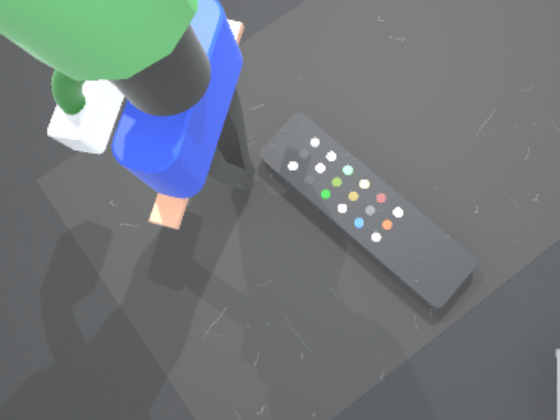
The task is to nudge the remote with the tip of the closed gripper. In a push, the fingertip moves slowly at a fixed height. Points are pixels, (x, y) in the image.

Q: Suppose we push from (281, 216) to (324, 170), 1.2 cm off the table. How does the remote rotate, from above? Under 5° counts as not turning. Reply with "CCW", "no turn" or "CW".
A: CW
